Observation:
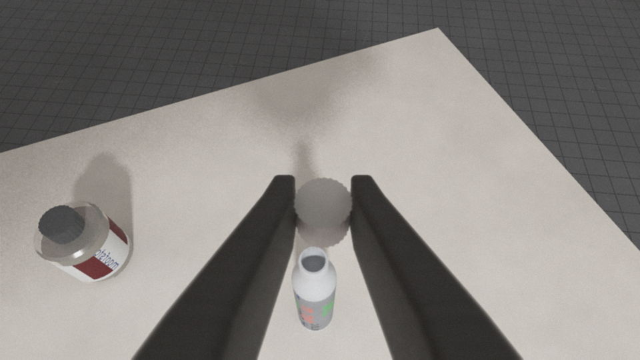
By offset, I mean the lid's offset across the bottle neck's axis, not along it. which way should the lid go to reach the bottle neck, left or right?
left

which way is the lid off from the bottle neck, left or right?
right

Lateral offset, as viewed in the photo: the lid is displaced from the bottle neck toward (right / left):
Right
